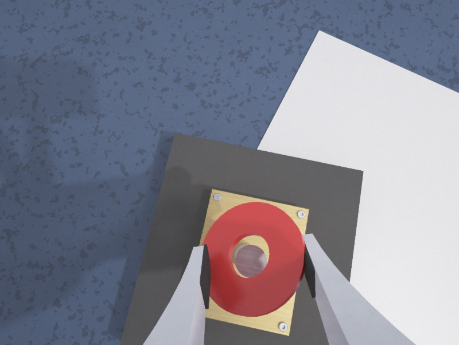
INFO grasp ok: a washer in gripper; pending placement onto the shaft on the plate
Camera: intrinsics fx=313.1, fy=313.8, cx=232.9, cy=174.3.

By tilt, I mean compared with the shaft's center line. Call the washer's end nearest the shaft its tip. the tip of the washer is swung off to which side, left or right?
right

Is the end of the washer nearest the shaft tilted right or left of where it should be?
right

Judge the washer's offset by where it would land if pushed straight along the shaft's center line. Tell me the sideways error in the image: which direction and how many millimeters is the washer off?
Left, 1 mm

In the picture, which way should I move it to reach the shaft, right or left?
right

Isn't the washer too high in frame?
Yes

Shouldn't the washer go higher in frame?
No
